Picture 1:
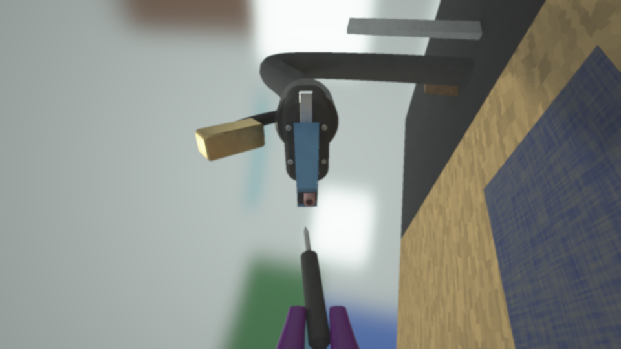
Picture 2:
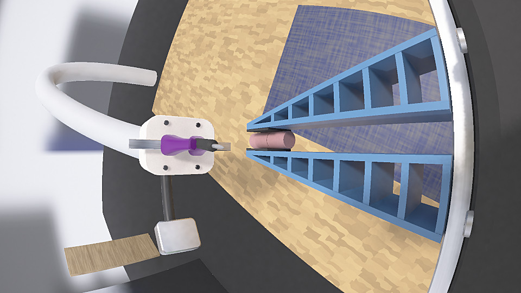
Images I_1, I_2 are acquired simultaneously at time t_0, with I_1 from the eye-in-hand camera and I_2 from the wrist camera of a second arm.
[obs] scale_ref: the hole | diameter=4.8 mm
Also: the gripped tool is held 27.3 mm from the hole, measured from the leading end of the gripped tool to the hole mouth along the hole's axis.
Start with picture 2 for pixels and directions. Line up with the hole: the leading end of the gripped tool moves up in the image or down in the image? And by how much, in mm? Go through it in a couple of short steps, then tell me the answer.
Tip at [224, 147], hole at [254, 140]
Gap along the axis ≈ 27.3 mm
Pushed straight in, it lands at [250, 148]
Its miss has a component of 7.3 px down in the image
Scale that way ≈ 2.05 px/mm
Offset = 7.3 / 2.05 = 3.6 mm
Answer: 3.6 mm up
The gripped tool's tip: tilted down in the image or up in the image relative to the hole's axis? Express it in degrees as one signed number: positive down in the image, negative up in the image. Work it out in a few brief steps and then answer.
Tip at [224, 147]
50 mm back along its center line: [200, 143]
If it were straight, that would be at [194, 147]
The difference has a component of 3.4 px up in the image
At about 1.27 px/mm, that's 3.4 / 1.27 = 2.7 mm
Its back end leans asin(2.7 / 50) = 3° that way, so its tip points down in the image
Answer: 3
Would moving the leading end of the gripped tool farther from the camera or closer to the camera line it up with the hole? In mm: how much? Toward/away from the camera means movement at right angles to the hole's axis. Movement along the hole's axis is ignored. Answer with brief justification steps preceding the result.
Picture 2: tip at [224, 147], hole at [254, 140]
Picture 1: tip at [305, 226], hole at [309, 202]
Let g be the gap along the axis, d the offset away from picture 2's camera, and s the offset downward in picture 2
s ≈ 3.6 mm
In picture 2 it looks 18.3 mm out along the axis: 0.58 g - 0.81 d + 0.02 s = 18.3
In picture 1 it looks -2.7 mm across the axis (right is positive): 1.0 d + 0.03 s = -2.7
Solving: g = 27.5 mm, d = -2.8 mm
Answer: 2.8 mm farther
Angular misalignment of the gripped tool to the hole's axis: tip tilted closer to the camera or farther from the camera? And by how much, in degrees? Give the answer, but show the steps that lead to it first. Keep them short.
Tip at [224, 147]
50 mm back along its center line: [200, 143]
If it were straight, that would be at [194, 147]
The difference has a component of 5.4 px farther from the camera
At about 1.17 px/mm, that's 5.4 / 1.17 = 4.6 mm
Its back end leans asin(4.6 / 50) = 5° that way, so its tip points closer to the camera
Answer: 5° closer
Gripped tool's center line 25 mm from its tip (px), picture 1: [310, 264]
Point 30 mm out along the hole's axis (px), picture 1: [310, 235]
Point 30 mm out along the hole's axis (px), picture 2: [226, 141]
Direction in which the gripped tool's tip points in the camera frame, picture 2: [0.54, 0.05, -0.84]
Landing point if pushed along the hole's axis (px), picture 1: [305, 197]
